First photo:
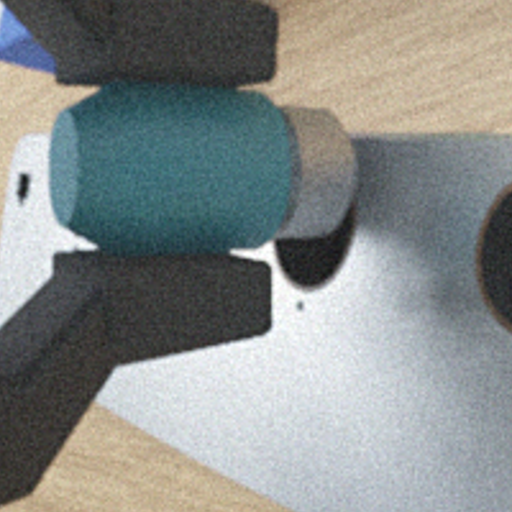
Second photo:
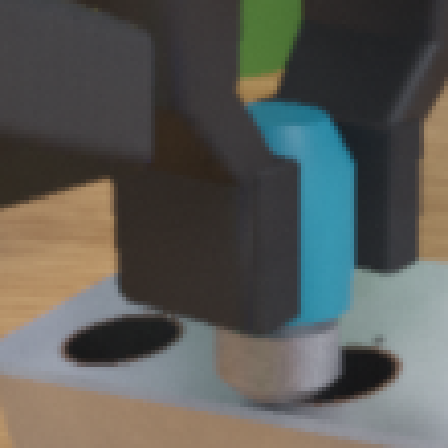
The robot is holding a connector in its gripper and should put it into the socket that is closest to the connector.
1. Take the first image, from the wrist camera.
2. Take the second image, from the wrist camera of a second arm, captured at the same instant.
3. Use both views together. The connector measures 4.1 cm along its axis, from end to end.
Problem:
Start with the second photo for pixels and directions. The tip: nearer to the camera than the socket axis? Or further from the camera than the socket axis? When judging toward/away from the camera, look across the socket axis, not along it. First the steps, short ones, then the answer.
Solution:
The second photo: tip at (277, 385), socket at (336, 374)
The first photo: tip at (332, 172), socket at (311, 226)
Let g be the gap along the axis, d the offset away from the second photo's camera, and s the offset to the right in the second photo
s ≈ -9.1 mm
In the second photo it looks -0.2 mm out along the axis: 0.9 g + 0.43 d + 0.01 s = -0.2
In the first photo it looks -1.9 mm out along the axis: 0.78 g - 0.41 d + 0.48 s = -1.9
Solving: g = 1.4 mm, d = -3.3 mm
Answer: Nearer

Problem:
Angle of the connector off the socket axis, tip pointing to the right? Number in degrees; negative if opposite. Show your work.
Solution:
Tip at (277, 385)
30 mm back along its center line: (276, 193)
If it were straight, that would be at (238, 198)
The difference has a component of 38.0 px to the right
At about 7.07 px/mm, that's 38.0 / 7.07 = 5.4 mm
Its tail end leans asin(5.4 / 30) = 10° that way, so its tip points to the left
Answer: -10

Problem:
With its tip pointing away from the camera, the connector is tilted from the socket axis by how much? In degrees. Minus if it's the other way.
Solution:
-3
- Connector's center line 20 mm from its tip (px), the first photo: (211, 170)
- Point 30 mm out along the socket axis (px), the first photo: (138, 198)
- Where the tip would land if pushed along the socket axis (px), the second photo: (279, 393)
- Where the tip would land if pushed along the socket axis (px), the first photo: (339, 173)
